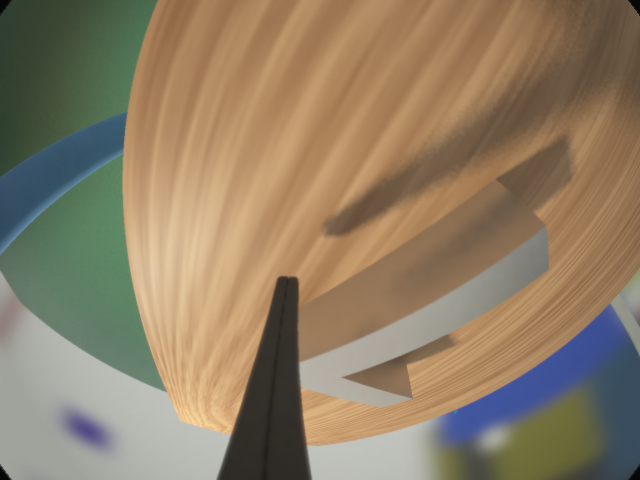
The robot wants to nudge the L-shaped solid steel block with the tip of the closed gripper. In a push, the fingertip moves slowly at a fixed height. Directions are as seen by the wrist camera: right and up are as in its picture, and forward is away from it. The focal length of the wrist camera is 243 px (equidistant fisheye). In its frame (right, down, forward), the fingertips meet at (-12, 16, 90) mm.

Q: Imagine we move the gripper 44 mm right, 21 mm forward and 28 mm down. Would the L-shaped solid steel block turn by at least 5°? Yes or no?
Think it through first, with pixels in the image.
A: The push goes from (288, 281) to (386, 328).
In the image, it goes mostly right.
The center of mass is at (377, 343).
The push's line passes above the center of mass.
Pushing right, above the center of mass, turns it clockwise.
Answer: Yes
